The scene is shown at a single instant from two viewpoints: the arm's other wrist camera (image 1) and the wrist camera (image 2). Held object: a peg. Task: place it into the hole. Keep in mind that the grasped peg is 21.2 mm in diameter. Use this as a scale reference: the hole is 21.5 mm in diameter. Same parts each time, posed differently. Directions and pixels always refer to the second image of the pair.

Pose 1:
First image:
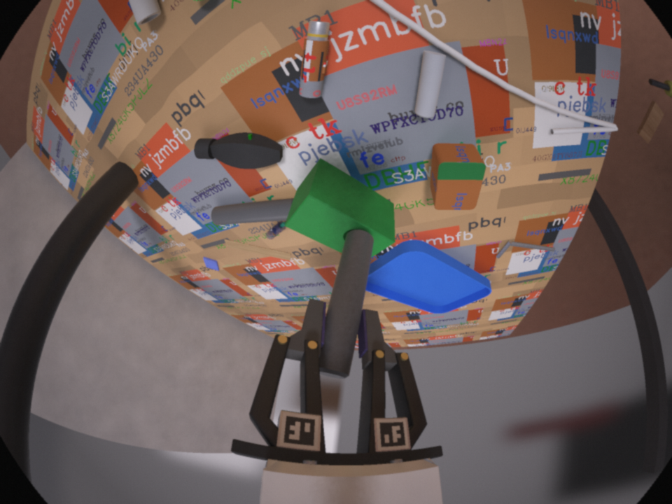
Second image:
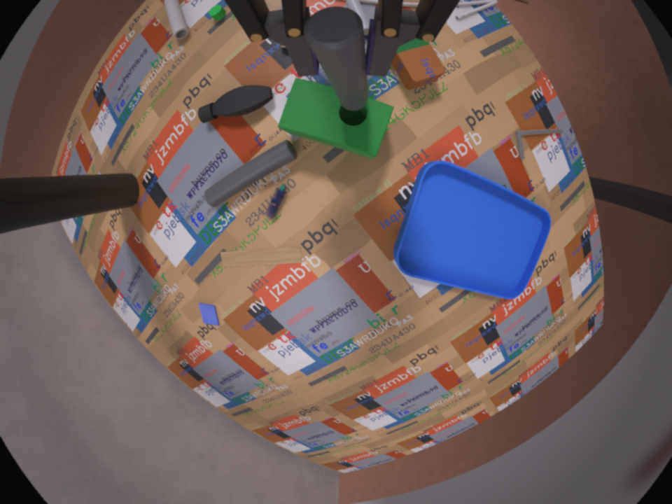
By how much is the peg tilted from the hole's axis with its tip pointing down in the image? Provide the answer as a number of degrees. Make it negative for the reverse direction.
0.3
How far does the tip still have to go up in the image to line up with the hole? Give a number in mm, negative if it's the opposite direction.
-10.0
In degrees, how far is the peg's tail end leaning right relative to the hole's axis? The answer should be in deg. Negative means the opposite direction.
-5.8

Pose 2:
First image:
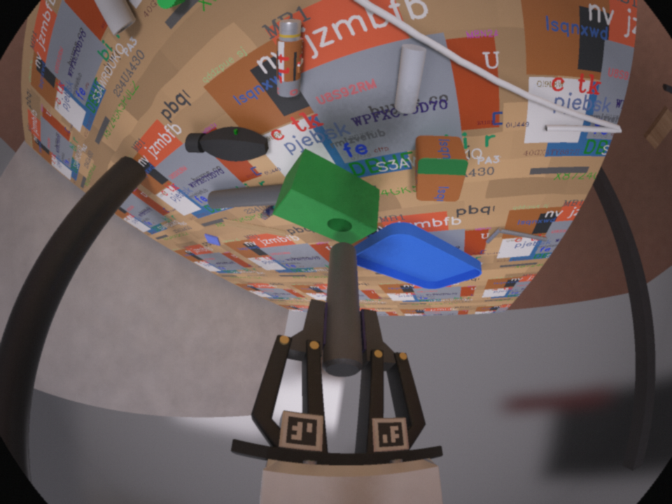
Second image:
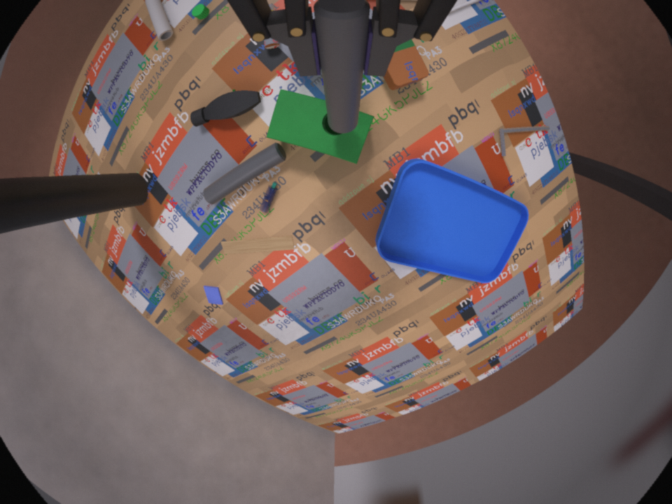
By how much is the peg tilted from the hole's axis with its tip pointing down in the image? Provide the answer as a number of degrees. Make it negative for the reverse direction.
28.2
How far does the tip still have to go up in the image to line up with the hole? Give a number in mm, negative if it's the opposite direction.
-0.2
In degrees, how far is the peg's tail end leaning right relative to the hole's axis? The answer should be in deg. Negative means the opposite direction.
-0.4

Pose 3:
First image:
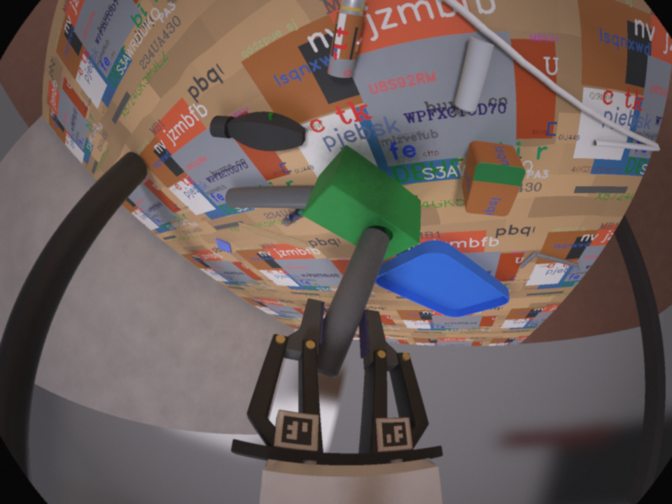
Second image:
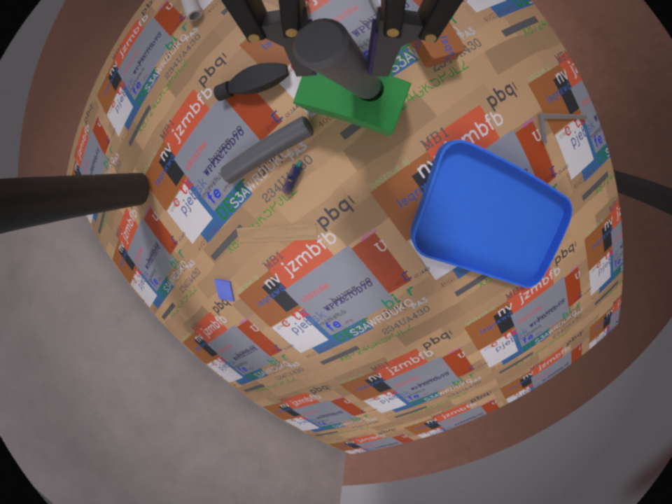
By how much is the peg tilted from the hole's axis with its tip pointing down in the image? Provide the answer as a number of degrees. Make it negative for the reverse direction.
-4.5
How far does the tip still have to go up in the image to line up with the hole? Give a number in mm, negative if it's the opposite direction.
-1.3
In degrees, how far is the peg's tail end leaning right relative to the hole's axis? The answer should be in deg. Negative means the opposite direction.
-8.8

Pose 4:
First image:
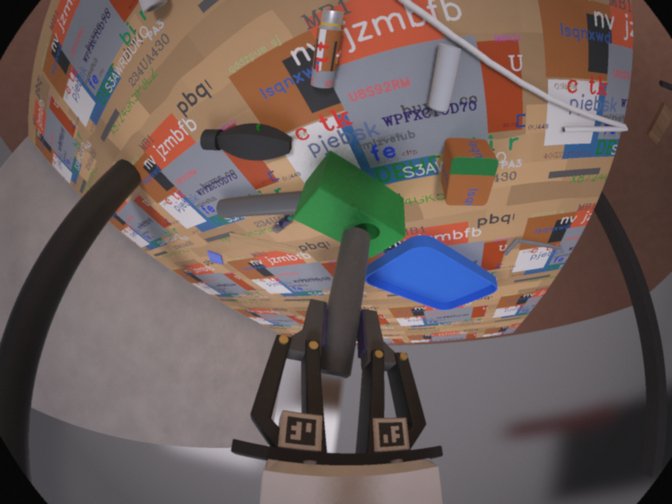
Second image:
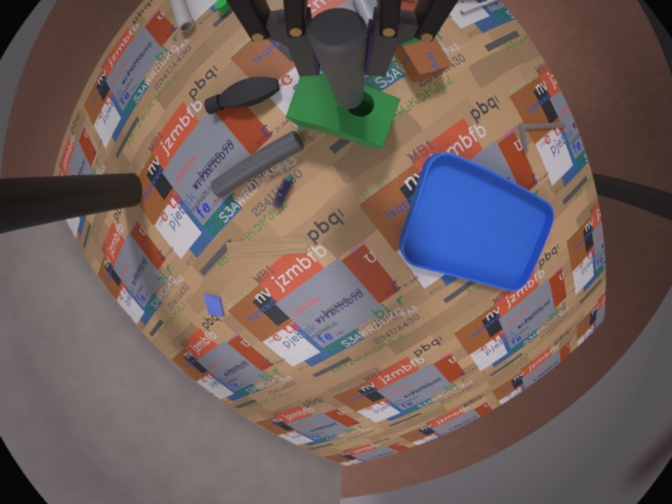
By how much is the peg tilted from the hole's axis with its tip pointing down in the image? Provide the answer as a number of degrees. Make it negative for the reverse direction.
0.2
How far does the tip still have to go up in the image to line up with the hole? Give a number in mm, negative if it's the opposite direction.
-4.0
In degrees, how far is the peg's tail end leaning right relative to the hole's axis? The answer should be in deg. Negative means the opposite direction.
-2.5

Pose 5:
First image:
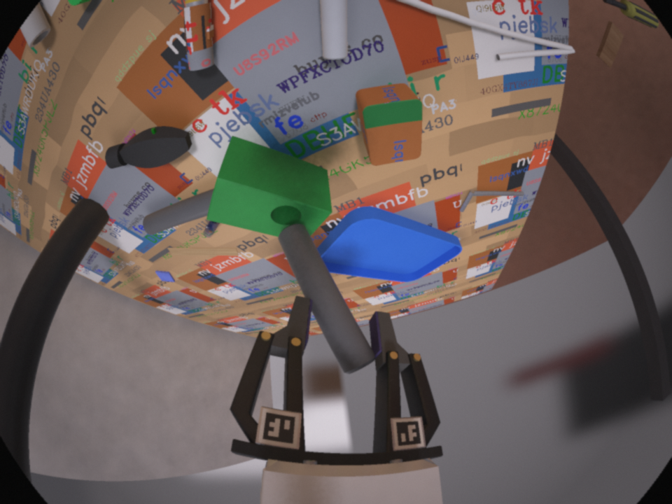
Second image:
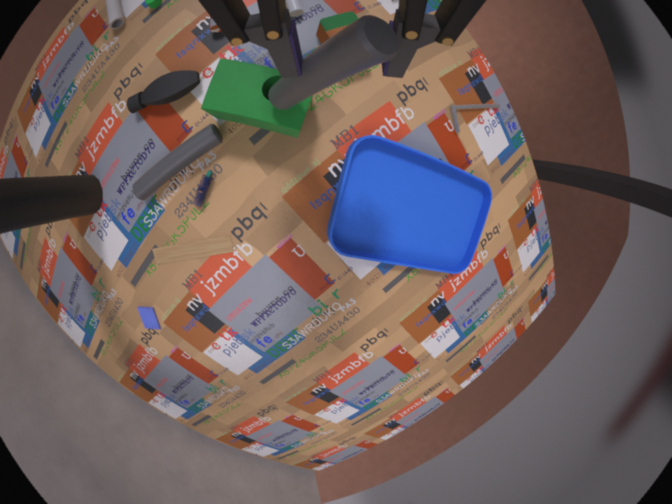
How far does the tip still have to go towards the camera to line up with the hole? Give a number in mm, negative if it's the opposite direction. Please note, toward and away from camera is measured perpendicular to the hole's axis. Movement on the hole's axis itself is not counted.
-9.3
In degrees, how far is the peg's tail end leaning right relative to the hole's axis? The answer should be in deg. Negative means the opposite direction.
21.8

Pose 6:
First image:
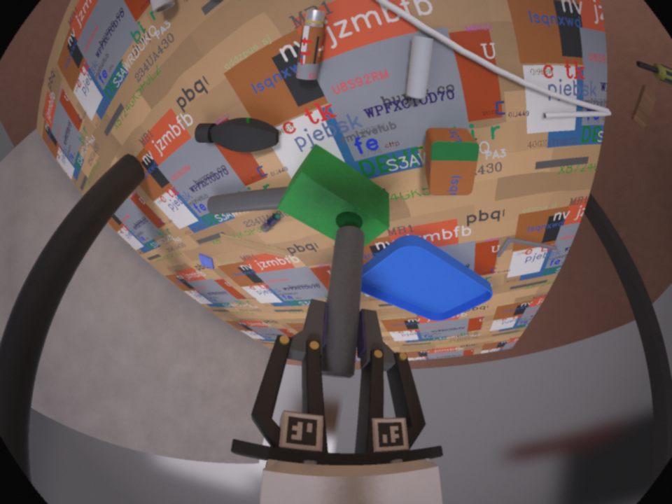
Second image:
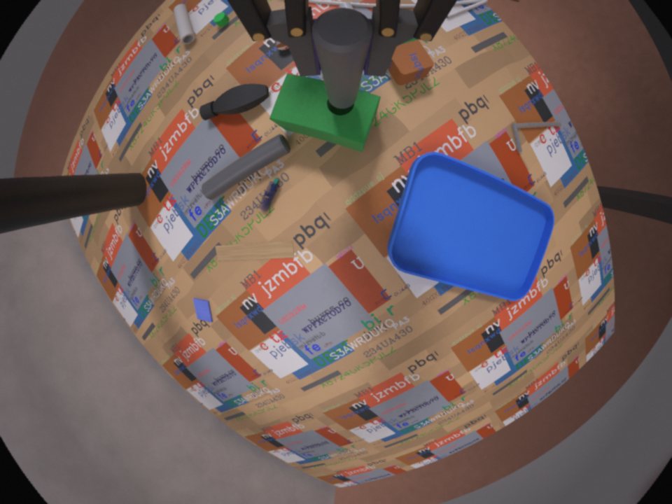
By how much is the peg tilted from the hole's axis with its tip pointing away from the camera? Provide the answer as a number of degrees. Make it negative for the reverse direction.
6.1
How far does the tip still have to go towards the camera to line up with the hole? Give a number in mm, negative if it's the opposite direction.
1.0
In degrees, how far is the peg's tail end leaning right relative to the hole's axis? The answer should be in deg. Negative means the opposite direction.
2.6
